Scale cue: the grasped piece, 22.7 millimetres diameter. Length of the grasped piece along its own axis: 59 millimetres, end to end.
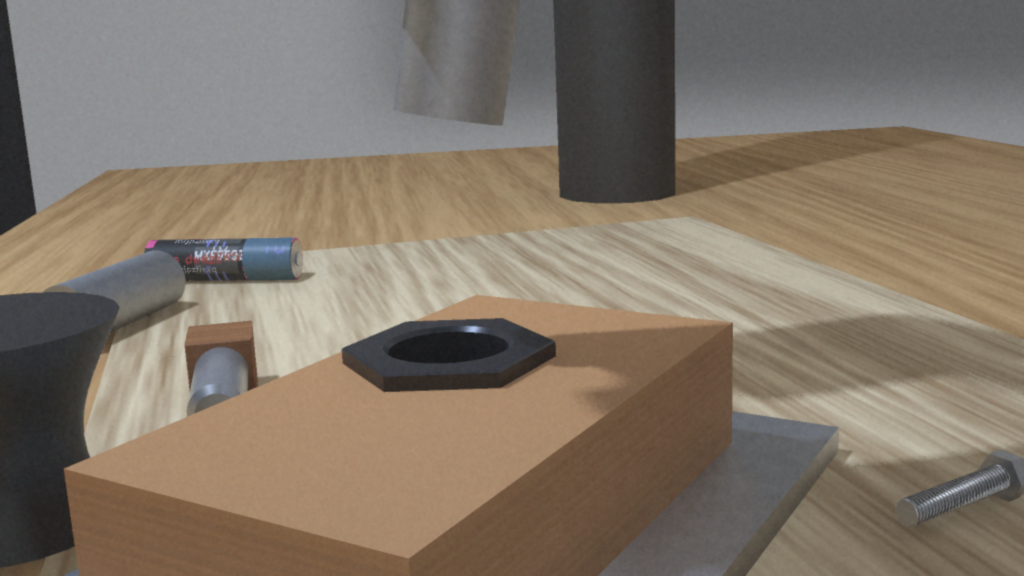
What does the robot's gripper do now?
Swing the grasped piece's top 10.4° to the left and 2.3° nearer to the camera, pivoting on its tip. Shift the grasped piece 2.4 mm to the left and 4.5 mm nearer to the camera. Then slide it straight in.
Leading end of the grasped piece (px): (447, 117)
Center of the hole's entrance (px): (448, 343)
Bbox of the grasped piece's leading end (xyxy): [392, 109, 502, 125]
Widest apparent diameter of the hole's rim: 121 px
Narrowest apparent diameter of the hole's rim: 34 px
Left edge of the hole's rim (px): (387, 347)
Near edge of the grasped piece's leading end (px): (448, 119)
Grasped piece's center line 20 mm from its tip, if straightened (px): (442, 16)
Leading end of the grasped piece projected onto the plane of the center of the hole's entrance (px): (459, 337)
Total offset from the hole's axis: 5.1 mm
